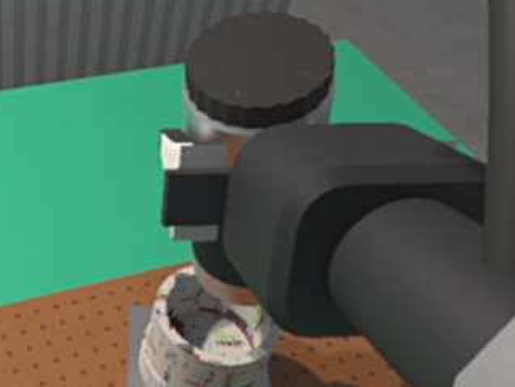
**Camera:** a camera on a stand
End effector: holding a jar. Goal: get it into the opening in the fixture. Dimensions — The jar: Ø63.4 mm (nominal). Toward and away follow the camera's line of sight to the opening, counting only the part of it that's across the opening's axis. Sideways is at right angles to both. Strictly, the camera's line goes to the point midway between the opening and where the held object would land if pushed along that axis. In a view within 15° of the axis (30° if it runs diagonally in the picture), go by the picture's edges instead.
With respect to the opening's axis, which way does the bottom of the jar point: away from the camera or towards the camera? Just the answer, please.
Away
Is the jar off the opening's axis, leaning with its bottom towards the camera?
No
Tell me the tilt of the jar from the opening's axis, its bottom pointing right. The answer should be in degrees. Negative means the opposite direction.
9.5
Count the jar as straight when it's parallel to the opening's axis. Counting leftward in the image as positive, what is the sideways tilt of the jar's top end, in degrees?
9.5°
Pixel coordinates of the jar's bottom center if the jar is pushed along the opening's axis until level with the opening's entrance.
(228, 312)
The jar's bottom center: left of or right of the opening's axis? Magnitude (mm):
6.7 mm right
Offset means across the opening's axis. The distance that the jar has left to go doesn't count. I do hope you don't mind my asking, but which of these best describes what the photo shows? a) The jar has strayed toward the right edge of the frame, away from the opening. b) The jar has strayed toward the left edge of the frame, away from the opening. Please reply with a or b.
a
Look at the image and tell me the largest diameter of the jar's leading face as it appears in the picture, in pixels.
105
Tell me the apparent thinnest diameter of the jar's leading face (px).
83
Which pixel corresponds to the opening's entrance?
(217, 311)
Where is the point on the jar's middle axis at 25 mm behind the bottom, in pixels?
(248, 236)
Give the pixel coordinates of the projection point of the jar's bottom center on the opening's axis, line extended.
(235, 260)
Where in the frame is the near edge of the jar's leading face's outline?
(234, 303)
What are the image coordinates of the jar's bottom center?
(247, 261)
